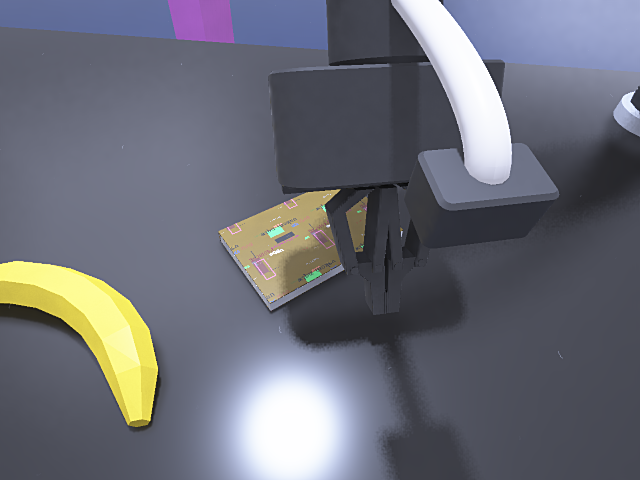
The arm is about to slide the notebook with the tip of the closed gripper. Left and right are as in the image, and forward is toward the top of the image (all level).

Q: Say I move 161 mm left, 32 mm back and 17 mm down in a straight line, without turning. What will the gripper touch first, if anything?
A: The banana
